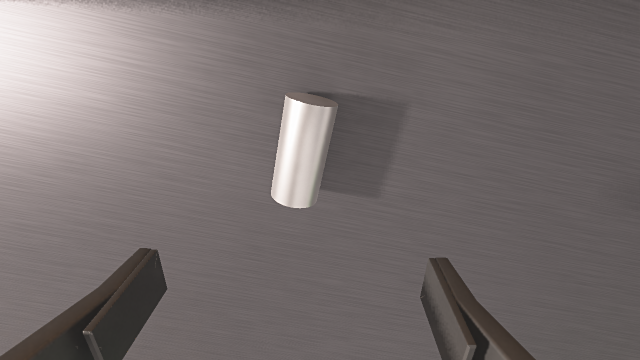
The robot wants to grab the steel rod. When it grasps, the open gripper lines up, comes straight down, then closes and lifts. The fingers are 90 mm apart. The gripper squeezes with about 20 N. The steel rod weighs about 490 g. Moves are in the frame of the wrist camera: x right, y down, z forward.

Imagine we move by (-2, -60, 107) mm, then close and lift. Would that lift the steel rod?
Yes.
